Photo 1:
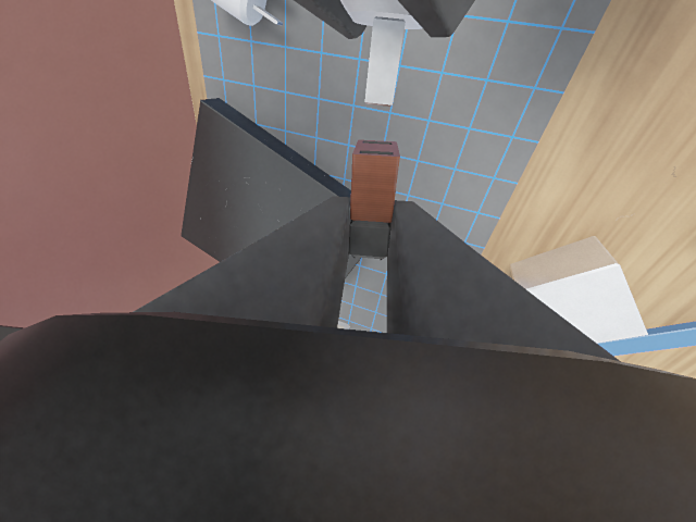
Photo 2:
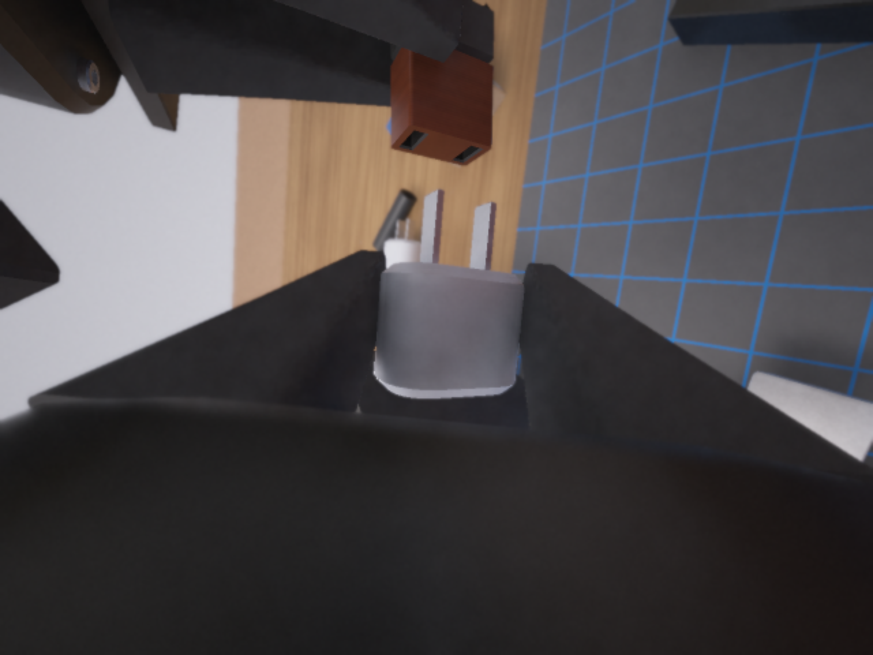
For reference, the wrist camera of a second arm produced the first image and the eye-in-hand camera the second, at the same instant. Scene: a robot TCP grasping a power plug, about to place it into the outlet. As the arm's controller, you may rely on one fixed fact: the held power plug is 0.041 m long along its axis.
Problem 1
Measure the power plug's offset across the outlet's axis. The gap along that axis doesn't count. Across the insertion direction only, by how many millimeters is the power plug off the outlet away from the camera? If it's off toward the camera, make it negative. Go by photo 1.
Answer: +5 mm
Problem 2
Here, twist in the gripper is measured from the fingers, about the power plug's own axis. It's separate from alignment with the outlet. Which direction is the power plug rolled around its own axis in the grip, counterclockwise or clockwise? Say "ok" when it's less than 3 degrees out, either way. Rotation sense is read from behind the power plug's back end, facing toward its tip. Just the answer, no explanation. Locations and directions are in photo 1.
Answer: clockwise
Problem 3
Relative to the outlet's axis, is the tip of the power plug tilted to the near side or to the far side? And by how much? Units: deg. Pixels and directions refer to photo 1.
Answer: far side, 3 degrees
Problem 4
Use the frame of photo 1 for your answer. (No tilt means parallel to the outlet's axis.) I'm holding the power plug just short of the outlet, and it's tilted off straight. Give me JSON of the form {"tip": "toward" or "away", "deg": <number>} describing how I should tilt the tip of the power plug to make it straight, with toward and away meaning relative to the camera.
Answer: {"tip": "toward", "deg": 3}
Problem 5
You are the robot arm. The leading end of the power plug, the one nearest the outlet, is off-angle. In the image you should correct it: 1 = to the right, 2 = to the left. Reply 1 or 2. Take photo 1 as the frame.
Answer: 1
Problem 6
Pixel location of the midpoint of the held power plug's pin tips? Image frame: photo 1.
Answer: x=378, y=101
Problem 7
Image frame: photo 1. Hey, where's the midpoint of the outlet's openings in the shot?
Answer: x=376, y=147
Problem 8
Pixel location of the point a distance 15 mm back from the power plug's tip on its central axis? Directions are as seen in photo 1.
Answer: x=388, y=22
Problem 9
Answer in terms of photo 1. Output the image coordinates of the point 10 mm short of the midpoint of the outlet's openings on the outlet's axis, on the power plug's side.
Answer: x=380, y=101
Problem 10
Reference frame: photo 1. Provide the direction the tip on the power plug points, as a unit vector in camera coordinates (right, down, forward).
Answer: [-0.08, 0.80, 0.59]
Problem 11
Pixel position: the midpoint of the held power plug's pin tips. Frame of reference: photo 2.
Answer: x=461, y=198
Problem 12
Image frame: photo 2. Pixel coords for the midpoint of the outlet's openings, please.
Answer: x=441, y=148
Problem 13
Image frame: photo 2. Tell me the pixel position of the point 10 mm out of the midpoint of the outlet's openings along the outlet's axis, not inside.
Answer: x=440, y=197
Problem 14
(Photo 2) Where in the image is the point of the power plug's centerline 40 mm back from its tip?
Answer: x=445, y=381
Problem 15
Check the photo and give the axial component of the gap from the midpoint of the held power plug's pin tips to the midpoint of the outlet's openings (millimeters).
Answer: 10 mm
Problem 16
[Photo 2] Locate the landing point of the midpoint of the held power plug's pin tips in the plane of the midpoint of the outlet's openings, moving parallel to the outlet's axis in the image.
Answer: x=461, y=151
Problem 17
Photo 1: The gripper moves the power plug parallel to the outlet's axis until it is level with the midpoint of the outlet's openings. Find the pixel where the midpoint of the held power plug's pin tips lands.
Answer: x=374, y=143
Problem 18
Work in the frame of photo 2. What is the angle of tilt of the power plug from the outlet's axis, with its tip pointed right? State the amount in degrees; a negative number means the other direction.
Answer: 4
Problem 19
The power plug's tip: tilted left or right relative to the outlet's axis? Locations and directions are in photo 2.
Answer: right
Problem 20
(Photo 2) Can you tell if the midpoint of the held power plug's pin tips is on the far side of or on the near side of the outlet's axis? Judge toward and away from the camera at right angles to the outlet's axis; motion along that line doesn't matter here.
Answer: far side
